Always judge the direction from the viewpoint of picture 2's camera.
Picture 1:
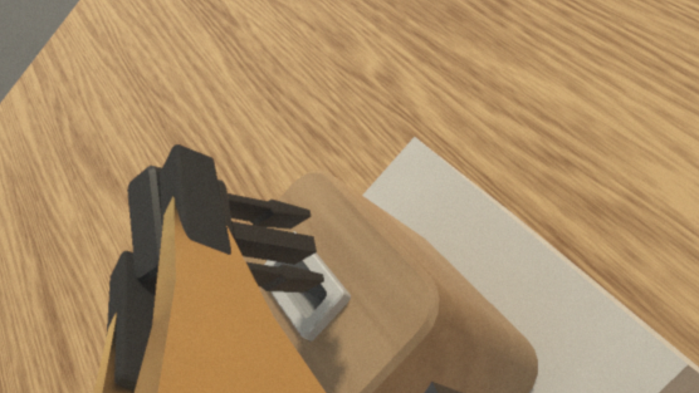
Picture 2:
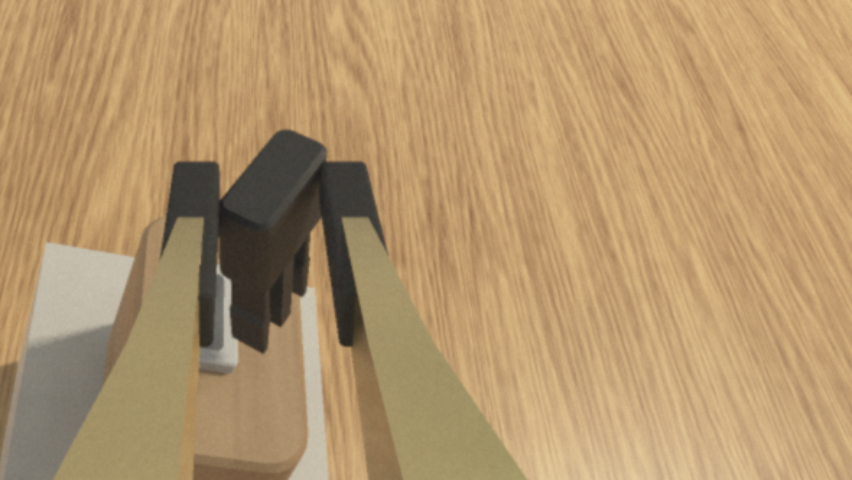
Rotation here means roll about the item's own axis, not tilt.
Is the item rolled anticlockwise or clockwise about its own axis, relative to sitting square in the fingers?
clockwise
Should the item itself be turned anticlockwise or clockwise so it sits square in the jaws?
anticlockwise
